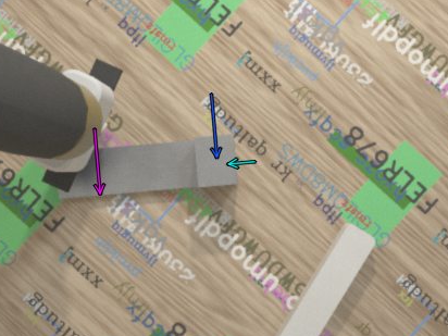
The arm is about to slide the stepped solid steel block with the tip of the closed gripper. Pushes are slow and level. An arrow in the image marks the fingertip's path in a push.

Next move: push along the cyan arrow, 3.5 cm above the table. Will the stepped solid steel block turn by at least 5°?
No.
